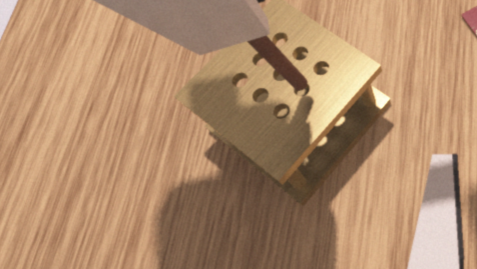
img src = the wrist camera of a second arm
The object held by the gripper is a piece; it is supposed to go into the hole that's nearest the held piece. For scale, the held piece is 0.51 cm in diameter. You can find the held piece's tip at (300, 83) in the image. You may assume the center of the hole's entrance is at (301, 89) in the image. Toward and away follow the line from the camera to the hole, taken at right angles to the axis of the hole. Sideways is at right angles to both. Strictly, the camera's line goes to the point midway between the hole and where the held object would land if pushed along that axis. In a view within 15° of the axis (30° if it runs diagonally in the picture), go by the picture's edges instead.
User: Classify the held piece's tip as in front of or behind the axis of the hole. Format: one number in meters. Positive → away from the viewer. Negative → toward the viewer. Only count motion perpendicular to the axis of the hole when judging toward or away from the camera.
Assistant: -0.0028
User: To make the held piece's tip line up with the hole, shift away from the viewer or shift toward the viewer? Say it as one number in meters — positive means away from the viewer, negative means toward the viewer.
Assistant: 0.0028
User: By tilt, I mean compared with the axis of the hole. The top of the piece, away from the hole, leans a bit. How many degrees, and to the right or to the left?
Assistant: 8° to the left
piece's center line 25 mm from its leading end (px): (267, 49)
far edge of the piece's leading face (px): (297, 77)
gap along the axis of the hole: 0.0085 m
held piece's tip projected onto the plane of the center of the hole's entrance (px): (306, 94)
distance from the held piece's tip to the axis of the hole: 0.0028 m
